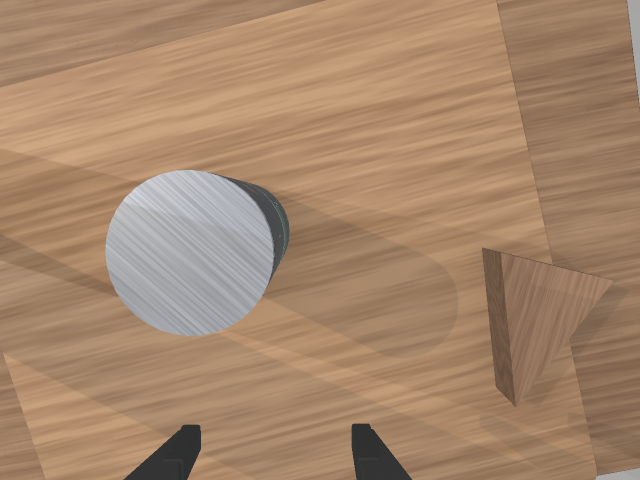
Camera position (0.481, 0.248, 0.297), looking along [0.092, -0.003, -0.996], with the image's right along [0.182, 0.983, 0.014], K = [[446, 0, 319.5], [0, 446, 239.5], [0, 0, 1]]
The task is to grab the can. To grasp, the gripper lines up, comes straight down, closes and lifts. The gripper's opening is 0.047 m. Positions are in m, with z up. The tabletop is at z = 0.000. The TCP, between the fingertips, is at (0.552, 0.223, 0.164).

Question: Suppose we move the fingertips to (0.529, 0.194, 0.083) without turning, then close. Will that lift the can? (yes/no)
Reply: no

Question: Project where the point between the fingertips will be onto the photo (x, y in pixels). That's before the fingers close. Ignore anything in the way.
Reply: (222, 316)

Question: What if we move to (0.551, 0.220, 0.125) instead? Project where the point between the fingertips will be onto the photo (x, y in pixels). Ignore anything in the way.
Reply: (277, 383)

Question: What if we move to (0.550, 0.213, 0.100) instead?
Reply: (265, 362)

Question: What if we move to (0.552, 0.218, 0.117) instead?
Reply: (274, 378)

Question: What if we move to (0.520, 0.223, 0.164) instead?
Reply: (256, 337)

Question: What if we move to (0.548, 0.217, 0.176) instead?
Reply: (249, 450)

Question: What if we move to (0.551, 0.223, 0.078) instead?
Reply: (290, 344)

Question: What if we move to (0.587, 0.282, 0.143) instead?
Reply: (458, 466)
